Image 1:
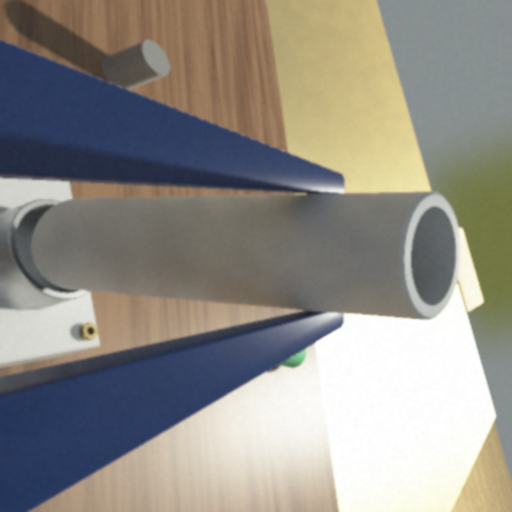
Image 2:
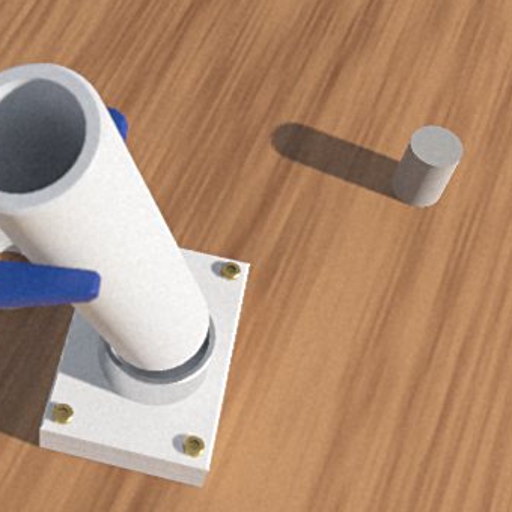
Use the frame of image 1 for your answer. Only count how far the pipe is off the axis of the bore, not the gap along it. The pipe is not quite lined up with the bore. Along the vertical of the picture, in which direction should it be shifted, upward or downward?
Upward

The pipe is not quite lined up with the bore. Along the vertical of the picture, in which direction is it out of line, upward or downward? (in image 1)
Downward

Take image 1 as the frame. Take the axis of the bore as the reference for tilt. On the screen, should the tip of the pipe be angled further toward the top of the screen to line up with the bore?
No

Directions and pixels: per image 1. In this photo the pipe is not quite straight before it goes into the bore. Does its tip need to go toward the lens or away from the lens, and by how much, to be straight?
Toward the lens, 17.7°

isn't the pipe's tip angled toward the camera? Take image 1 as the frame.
no

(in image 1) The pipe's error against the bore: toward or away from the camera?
Toward

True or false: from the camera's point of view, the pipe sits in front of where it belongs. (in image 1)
True

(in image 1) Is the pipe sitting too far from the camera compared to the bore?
No
